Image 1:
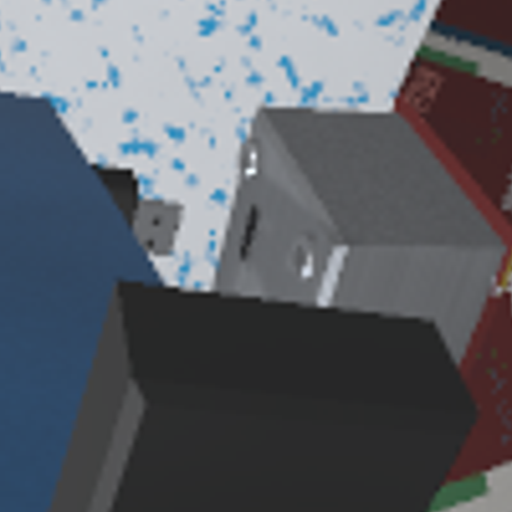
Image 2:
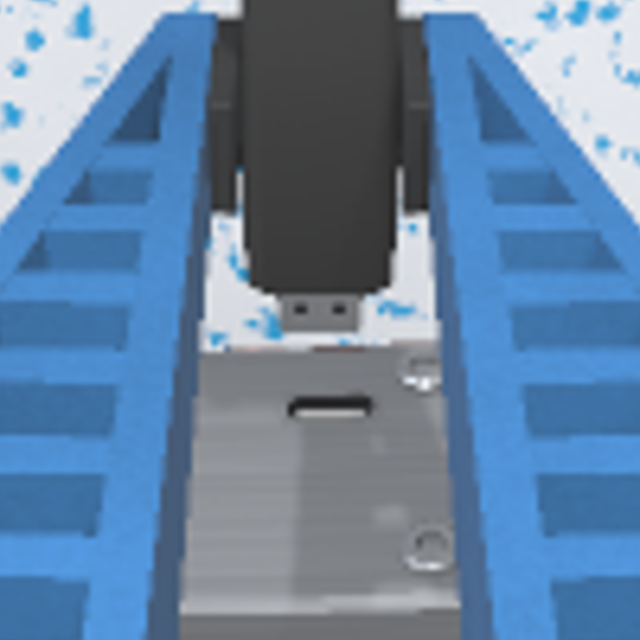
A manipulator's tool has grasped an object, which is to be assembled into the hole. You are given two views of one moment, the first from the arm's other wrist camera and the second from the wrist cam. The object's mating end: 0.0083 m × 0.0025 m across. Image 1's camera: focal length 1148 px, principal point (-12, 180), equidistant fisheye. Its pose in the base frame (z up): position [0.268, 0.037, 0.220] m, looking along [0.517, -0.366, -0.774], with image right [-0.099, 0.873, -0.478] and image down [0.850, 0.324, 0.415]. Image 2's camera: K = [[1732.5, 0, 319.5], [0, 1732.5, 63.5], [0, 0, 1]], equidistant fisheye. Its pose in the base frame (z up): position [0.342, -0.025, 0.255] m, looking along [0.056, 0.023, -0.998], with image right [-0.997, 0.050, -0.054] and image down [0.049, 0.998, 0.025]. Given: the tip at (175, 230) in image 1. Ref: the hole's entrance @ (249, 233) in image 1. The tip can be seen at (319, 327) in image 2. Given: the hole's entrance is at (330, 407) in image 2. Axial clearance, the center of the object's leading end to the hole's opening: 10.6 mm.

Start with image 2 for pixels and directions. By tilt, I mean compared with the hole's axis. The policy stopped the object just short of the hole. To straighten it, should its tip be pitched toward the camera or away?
Its tip should be pitched away from the camera.
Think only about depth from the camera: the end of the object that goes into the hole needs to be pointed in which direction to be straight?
Away from the camera
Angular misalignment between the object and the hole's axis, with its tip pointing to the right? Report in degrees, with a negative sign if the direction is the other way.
-5
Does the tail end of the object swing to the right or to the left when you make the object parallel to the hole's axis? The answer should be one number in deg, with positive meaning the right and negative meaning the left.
-5
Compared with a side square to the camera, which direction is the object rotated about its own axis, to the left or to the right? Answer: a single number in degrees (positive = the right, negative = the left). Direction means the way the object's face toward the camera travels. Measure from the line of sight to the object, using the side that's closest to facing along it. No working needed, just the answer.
0
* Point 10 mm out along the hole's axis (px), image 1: (181, 232)
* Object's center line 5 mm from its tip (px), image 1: (140, 225)
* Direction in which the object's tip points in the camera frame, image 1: [0.99, 0.15, 0.08]
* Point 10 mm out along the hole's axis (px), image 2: (323, 338)
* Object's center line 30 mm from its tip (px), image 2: (319, 59)
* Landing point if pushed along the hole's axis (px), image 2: (327, 401)
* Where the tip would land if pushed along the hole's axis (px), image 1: (247, 231)
